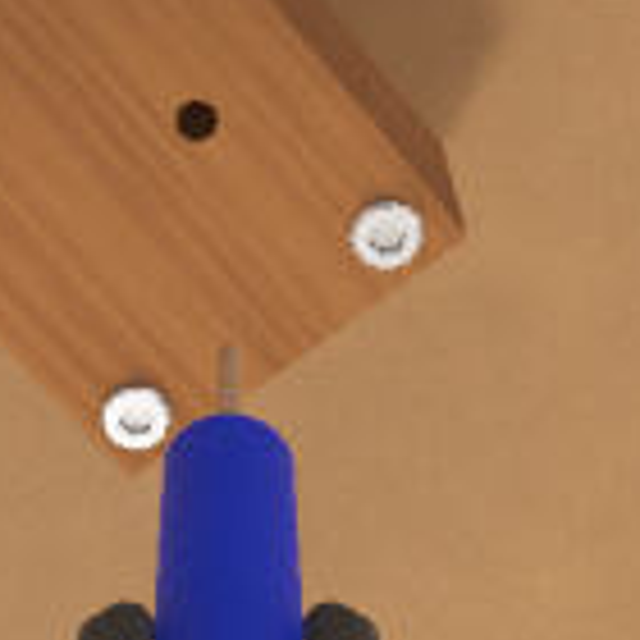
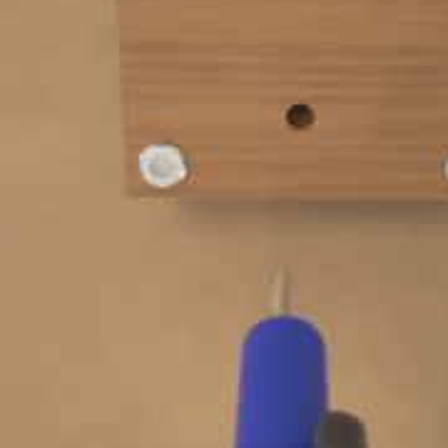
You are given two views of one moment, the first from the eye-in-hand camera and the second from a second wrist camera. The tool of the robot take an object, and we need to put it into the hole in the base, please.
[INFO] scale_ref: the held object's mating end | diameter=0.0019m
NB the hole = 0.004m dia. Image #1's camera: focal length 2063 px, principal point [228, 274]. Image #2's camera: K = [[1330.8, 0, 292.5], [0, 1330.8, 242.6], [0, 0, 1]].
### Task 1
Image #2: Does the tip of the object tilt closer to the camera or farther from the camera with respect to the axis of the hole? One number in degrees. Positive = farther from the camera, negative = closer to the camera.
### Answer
0
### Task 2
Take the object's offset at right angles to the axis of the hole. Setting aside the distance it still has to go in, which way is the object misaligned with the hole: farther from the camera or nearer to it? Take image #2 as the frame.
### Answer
Farther
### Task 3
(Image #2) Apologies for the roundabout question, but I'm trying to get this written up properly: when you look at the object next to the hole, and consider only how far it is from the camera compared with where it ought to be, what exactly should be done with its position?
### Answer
Move it closer to the camera
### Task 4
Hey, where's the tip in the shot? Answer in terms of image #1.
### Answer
[228, 340]
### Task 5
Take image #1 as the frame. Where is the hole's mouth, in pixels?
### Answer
[196, 120]
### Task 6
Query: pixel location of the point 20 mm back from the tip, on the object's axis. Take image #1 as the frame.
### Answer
[228, 481]
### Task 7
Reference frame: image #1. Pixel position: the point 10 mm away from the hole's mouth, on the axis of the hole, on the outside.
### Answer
[195, 160]
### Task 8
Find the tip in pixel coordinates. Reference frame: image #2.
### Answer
[284, 269]
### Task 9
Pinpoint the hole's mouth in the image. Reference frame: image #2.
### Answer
[300, 117]
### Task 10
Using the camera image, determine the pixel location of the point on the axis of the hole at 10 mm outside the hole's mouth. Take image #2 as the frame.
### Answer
[300, 141]
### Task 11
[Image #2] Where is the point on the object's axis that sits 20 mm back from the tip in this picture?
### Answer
[283, 359]
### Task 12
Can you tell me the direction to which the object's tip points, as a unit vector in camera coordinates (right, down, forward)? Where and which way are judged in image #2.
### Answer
[0.00, -0.41, 0.91]
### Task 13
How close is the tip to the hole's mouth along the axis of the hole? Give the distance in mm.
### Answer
45 mm
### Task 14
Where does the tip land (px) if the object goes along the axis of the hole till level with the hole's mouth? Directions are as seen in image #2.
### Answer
[286, 131]
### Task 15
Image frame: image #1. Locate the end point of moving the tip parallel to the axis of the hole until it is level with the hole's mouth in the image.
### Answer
[228, 121]
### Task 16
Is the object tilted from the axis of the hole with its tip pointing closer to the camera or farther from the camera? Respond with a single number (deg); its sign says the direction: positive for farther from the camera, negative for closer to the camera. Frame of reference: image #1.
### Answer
0
